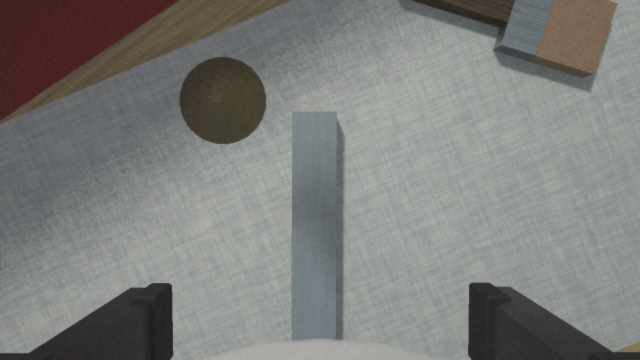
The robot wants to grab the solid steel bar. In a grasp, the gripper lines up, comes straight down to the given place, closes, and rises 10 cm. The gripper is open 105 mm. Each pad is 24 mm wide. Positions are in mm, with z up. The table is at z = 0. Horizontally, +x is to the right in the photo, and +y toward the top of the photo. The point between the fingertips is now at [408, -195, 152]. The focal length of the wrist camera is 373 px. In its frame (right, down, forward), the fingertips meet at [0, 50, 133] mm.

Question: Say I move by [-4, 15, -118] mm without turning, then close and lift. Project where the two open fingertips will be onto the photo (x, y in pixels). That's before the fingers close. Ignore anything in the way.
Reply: [235, 225] and [392, 225]

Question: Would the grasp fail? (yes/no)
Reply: yes
